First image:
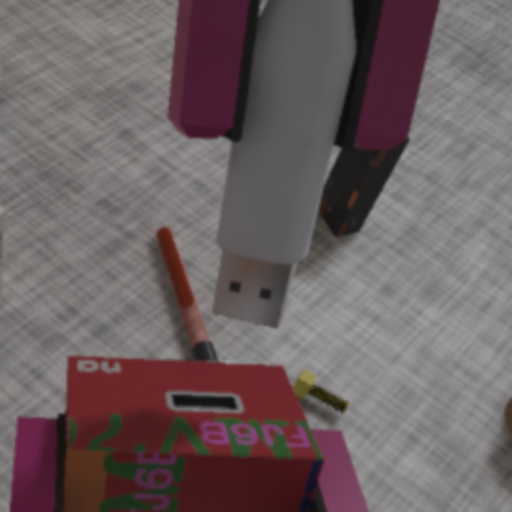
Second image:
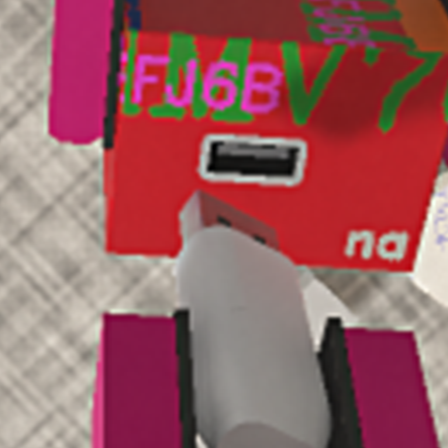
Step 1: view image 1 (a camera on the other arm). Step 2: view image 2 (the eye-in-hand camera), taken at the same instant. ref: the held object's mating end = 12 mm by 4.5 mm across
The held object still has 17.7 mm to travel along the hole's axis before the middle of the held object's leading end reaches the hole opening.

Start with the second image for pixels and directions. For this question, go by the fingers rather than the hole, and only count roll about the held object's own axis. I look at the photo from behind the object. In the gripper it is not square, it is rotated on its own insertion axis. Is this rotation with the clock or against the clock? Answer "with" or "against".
with
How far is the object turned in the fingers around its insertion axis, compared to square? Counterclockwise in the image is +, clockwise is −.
-26°
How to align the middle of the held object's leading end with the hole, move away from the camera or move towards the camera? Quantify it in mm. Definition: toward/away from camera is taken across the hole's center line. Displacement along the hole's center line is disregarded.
Away, 1.4 mm
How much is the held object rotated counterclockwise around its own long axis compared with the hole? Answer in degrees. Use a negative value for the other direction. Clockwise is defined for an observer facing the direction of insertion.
-26
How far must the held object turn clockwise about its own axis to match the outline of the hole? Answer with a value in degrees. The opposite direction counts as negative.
-26
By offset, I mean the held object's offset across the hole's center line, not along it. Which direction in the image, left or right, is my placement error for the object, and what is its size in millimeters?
Left, 4.7 mm
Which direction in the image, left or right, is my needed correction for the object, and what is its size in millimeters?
Right, 4.7 mm
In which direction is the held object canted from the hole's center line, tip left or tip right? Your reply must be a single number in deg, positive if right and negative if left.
0
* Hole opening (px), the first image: (204, 402)
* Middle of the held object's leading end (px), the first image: (247, 316)
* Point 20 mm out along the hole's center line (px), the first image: (222, 302)
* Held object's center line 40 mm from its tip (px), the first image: (298, 58)
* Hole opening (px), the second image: (252, 159)
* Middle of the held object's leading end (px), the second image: (227, 221)
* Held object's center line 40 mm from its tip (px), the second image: (259, 411)
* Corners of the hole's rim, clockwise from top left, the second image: (210, 141), (299, 147), (294, 178), (206, 172)
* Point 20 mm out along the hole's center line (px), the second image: (268, 233)
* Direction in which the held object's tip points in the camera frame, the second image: [-0.01, -0.62, 0.78]
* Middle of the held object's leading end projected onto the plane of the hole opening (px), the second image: (217, 157)
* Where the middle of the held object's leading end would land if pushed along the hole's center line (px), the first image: (230, 403)
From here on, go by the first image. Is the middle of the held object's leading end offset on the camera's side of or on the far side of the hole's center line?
Far side
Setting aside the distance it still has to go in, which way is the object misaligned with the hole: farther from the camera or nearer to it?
Farther
